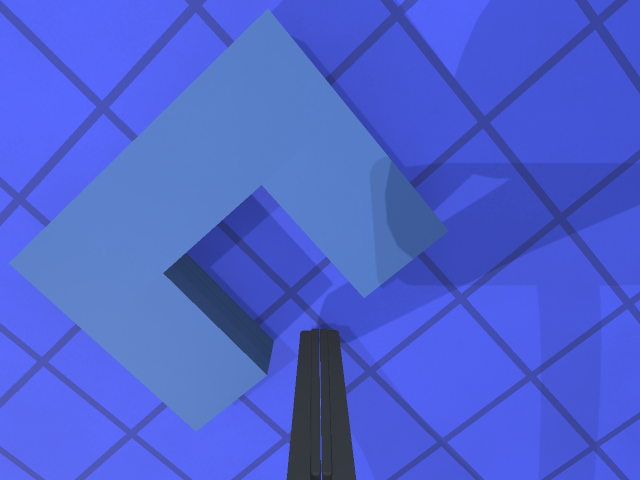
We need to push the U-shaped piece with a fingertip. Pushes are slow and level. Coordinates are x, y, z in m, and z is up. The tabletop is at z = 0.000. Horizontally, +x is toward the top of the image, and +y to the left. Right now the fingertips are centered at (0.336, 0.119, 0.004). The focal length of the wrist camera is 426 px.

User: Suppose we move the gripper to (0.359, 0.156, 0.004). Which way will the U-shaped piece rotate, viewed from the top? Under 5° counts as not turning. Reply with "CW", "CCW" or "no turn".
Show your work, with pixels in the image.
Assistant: The push goes from (319, 341) to (189, 269).
In the image, it goes mostly left.
The center of mass is at (224, 226). Projected to the push's height, it's at (228, 222).
The push's line passes below the center of mass.
Pushing left, below the center of mass, turns it clockwise.
Answer: CW
